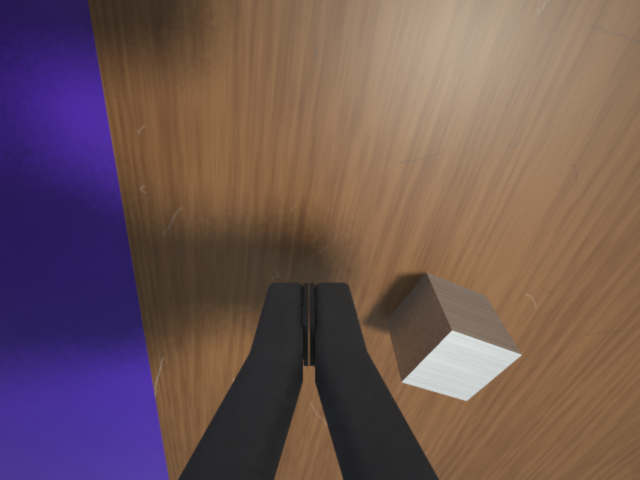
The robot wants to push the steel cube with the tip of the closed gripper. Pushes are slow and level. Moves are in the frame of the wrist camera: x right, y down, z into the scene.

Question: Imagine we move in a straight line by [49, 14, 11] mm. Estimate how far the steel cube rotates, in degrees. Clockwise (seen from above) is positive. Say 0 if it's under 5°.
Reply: 35

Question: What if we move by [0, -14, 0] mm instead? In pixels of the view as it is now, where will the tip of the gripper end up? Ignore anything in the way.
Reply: [309, 253]
